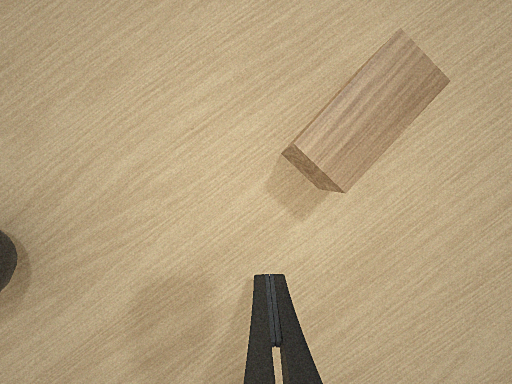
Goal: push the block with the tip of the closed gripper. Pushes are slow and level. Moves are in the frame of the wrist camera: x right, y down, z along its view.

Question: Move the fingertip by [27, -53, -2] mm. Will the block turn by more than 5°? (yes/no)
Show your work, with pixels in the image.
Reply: The push goes from [268, 277] to [324, 169].
In the image, it goes mostly up.
The center of mass is at [352, 122]. Projected to the push's height, it's at [346, 125].
The push's line passes through the center of mass.
Pushing up, through the center of mass, slides it with almost no turn.
Answer: no

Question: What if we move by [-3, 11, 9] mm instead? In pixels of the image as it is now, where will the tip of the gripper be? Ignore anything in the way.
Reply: [262, 290]

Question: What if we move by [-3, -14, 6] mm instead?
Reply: [262, 244]
